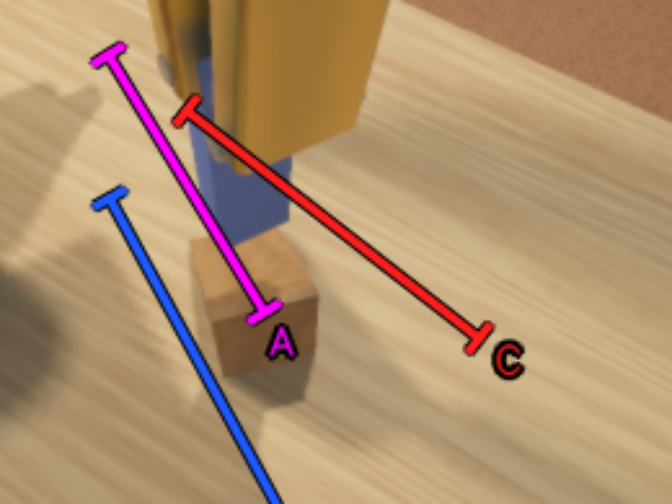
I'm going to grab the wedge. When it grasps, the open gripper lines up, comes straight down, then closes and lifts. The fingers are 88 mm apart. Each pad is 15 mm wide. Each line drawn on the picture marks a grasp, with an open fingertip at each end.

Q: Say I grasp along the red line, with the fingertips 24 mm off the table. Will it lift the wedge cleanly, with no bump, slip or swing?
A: No
